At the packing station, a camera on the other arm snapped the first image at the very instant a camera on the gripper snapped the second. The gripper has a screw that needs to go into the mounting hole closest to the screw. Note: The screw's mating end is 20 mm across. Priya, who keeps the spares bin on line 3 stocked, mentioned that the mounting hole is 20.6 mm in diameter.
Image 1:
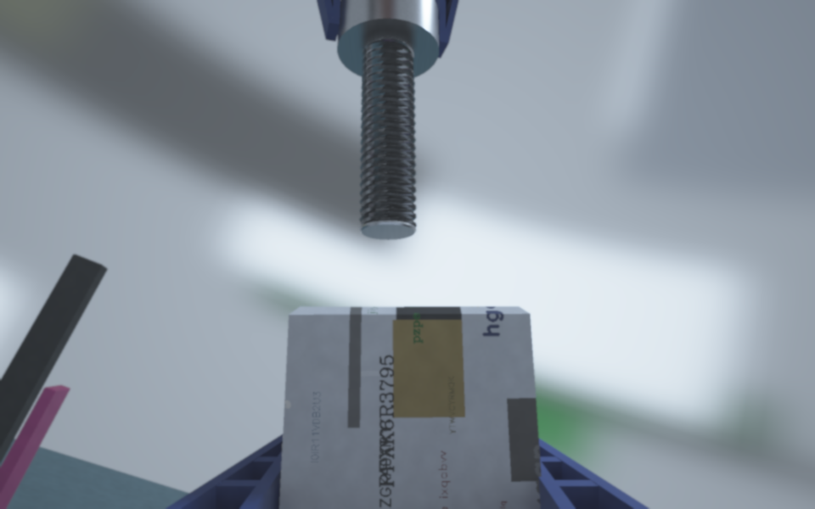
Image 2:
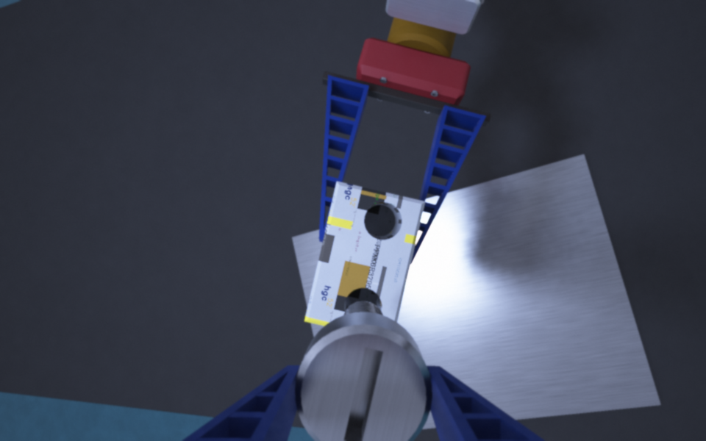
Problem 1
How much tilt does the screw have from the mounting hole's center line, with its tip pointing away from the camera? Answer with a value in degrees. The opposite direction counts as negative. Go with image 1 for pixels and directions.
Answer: 0

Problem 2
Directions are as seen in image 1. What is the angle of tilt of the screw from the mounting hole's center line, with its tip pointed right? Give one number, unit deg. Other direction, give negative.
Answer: 0

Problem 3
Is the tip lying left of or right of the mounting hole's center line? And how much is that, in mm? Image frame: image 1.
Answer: 0.0 mm

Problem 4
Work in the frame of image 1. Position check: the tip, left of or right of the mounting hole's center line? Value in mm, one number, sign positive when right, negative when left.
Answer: 0.0

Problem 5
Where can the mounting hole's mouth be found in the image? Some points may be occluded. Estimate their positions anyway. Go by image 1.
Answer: (388, 335)

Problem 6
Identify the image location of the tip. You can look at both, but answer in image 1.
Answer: (388, 232)

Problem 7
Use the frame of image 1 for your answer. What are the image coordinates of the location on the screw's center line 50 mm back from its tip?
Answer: (388, 101)

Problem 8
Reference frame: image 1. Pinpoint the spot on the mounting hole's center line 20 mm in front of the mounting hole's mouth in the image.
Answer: (388, 275)

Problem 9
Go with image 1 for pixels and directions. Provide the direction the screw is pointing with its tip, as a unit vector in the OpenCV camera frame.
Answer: [0.01, 0.97, -0.25]

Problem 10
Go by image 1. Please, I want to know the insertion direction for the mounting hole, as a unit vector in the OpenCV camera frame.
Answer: [0.01, 0.97, -0.25]

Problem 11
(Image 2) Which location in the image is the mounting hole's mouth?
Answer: (363, 306)

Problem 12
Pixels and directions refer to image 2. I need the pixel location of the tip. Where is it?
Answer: (363, 321)

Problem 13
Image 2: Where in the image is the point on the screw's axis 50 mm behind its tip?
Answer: (363, 353)

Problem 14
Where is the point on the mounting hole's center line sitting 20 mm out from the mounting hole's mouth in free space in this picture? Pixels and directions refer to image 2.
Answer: (363, 314)

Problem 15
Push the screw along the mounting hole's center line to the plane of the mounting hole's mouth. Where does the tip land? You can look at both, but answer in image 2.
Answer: (363, 306)

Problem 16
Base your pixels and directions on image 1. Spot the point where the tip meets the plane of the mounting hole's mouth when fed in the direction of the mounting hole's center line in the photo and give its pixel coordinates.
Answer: (388, 335)
